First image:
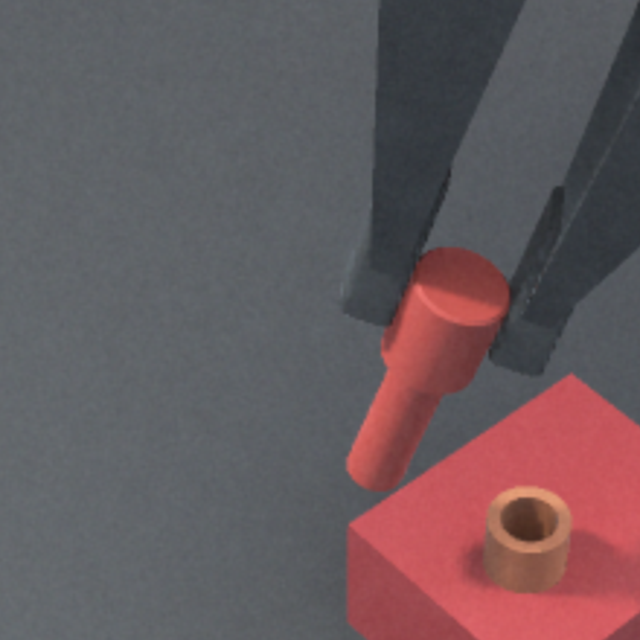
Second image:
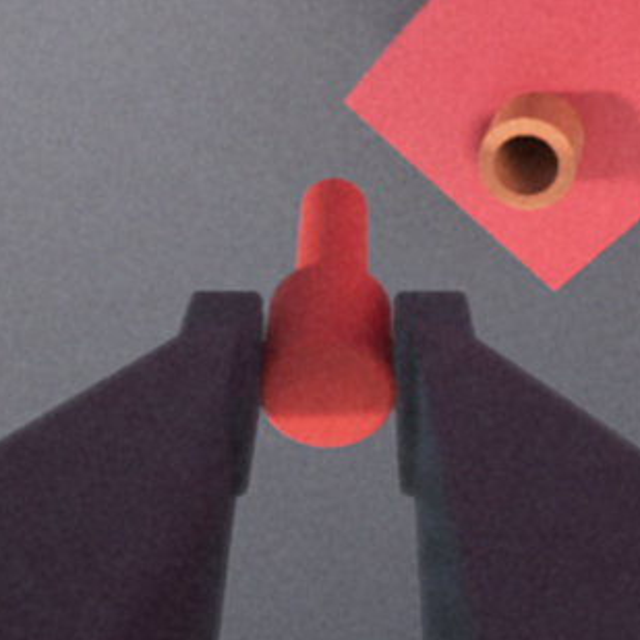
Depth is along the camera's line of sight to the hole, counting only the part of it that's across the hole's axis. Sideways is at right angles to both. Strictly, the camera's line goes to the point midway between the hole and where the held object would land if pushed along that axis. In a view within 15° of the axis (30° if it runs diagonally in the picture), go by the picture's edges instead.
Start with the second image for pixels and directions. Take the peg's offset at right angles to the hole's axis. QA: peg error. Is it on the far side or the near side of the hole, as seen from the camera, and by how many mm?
Far side, 12.0 mm
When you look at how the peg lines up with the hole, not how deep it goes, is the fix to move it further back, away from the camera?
No
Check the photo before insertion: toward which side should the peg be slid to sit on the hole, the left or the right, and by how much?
The right, 18.8 mm
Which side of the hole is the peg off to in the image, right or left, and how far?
Left, 18.8 mm
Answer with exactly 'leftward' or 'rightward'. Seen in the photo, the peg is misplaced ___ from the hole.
leftward
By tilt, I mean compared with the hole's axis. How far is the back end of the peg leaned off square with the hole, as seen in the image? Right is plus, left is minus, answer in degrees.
15°
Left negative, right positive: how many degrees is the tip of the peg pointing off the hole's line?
-15°
